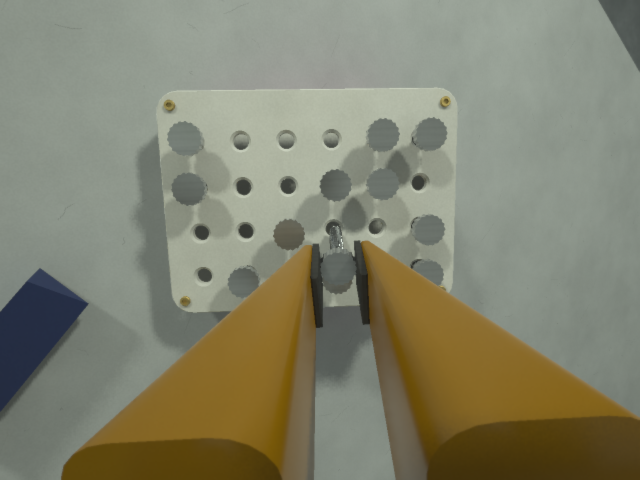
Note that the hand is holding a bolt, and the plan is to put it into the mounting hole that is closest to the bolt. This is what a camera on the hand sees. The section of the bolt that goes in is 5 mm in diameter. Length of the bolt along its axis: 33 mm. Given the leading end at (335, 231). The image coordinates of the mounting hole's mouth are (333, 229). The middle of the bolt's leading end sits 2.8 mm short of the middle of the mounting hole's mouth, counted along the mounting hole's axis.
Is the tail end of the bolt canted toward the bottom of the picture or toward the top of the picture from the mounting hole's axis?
Down
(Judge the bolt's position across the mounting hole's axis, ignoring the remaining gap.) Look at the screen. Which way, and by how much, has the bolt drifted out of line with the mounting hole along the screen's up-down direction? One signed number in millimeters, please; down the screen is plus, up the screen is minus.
+0.7 mm
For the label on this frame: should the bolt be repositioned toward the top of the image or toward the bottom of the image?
Top
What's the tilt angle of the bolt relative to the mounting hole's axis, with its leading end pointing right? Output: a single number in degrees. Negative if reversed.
4
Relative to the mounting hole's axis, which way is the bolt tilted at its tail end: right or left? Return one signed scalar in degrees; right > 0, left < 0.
-4
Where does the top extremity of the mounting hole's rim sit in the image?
(333, 221)
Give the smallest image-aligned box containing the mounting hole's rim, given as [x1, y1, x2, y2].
[325, 221, 341, 236]
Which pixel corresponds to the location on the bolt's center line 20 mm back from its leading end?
(337, 252)
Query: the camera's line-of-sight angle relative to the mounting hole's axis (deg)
9
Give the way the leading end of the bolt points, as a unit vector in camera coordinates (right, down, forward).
[0.01, -0.38, 0.92]
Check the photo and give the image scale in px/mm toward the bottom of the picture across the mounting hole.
2.4
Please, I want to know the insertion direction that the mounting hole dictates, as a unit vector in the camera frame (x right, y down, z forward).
[-0.06, -0.15, 0.99]
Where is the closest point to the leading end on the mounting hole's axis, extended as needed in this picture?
(334, 230)
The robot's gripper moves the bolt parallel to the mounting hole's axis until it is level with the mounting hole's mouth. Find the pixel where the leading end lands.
(334, 230)
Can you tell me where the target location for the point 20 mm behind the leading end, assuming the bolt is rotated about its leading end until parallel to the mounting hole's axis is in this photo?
(341, 238)
